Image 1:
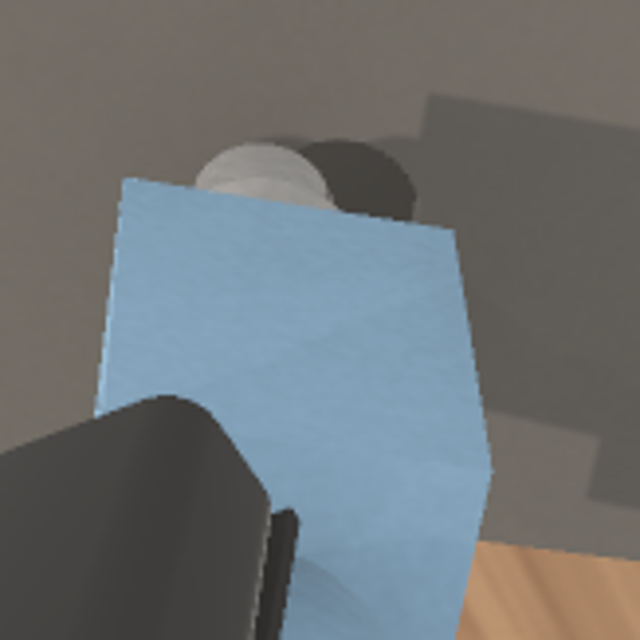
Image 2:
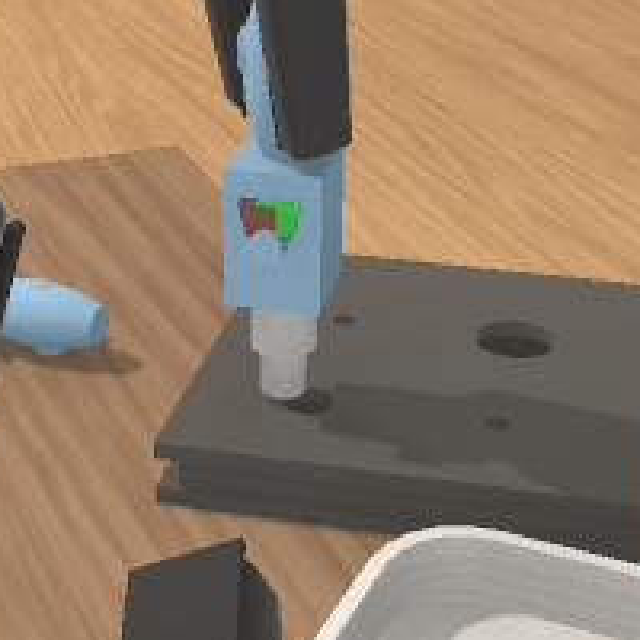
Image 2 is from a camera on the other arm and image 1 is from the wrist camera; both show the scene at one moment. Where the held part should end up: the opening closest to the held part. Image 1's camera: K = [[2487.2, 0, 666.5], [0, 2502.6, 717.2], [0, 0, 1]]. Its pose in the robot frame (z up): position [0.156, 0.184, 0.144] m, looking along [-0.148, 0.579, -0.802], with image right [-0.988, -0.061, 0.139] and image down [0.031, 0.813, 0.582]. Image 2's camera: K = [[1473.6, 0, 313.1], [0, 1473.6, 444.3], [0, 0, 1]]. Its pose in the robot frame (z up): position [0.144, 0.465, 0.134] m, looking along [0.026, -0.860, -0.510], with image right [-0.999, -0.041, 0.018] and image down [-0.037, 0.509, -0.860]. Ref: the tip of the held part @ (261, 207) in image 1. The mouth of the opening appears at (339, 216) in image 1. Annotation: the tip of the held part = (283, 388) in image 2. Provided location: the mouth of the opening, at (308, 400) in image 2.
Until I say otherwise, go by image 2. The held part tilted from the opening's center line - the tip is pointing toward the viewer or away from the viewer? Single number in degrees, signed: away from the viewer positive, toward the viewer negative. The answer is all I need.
0

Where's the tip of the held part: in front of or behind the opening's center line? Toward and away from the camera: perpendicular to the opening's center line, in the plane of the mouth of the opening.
behind

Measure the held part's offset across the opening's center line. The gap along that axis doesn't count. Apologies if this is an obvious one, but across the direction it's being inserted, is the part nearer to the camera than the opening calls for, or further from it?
further

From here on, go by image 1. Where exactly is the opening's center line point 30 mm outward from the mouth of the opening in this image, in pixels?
(360, 487)

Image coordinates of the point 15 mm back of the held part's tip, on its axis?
(263, 332)

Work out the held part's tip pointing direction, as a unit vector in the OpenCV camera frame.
[-0.14, -0.58, 0.80]

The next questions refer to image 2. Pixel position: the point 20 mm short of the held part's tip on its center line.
(284, 281)

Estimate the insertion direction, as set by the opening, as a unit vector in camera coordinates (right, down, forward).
[-0.02, 0.86, 0.51]

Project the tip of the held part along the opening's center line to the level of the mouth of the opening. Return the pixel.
(283, 396)

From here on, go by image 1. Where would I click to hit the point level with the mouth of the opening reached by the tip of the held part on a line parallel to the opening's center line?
(261, 196)

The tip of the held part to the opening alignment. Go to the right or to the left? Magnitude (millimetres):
4.3 mm right

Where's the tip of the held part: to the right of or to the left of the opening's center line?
left
